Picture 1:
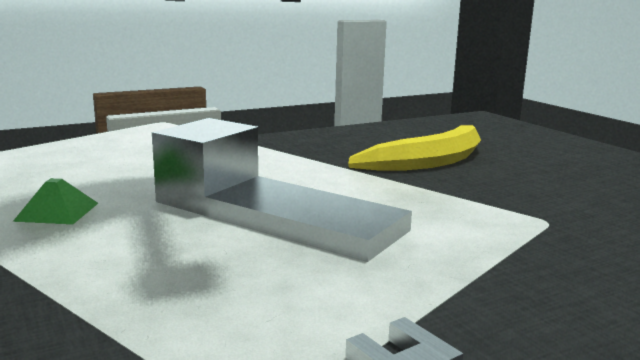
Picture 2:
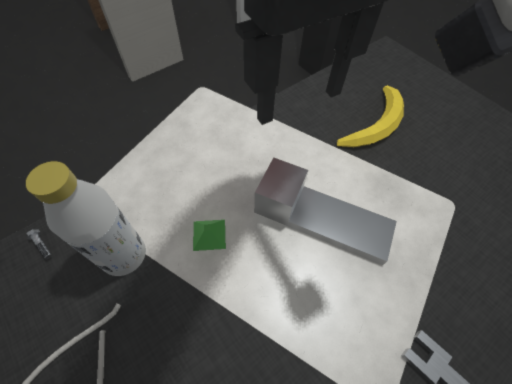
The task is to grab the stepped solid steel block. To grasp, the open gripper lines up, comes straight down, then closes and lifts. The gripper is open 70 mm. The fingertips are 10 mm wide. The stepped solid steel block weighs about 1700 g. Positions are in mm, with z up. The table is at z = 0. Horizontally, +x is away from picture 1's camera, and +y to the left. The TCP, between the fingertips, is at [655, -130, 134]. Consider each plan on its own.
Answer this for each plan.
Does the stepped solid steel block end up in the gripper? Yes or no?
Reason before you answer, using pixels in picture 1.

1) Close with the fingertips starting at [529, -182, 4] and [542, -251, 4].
Open fingertips: [301, 247] and [418, 240]
Their height above the table: 4 mm
Way in: clear.
The fingers overlap it by 9 mm from their tips.
They meet a corner or a slope.
That's too steep for friction to hold.
Answer: No

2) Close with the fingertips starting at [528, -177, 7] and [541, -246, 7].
Open fingertips: [293, 243] and [411, 236]
Their height above the table: 7 mm
Way in: clear.
The fingers overlap it by 6 mm from their tips.
They meet a corner or a slope.
That's too steep for friction to hold.
Answer: No
